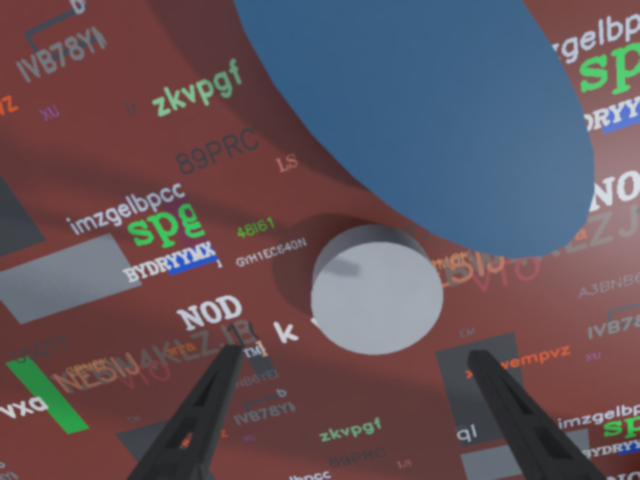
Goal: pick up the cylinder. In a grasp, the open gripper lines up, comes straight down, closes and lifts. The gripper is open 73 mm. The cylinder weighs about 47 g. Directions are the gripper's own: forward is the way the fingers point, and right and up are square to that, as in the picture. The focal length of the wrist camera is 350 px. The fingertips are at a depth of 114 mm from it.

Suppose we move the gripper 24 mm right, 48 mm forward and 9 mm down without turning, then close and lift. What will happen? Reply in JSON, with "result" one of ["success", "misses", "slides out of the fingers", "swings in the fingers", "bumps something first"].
{"result": "bumps something first"}
